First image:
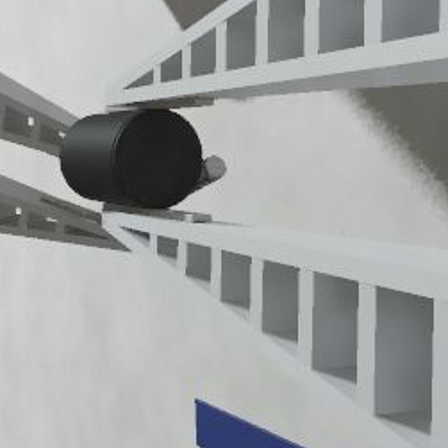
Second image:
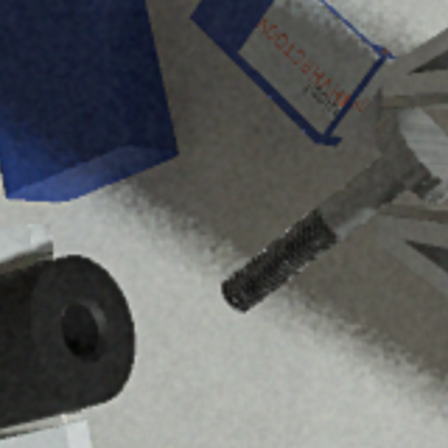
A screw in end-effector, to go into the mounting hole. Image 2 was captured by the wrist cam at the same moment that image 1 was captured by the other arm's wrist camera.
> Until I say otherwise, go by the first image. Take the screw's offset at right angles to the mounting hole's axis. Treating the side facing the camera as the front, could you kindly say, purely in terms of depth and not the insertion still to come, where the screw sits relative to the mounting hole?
Behind it
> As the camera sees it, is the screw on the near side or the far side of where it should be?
the far side
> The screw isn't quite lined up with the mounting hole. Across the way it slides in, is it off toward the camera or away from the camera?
away
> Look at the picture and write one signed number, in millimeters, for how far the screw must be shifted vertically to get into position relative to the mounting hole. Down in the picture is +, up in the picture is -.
-1 mm
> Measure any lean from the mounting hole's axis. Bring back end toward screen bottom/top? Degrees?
Toward screen top, 19.0°
